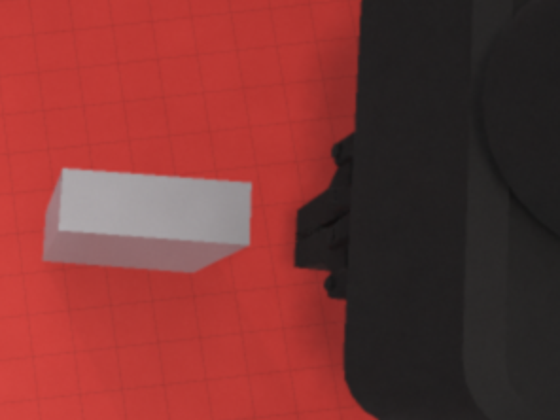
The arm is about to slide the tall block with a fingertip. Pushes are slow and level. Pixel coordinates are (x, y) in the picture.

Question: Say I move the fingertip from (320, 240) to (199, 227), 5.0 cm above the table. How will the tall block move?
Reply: It slides along with almost no turn.
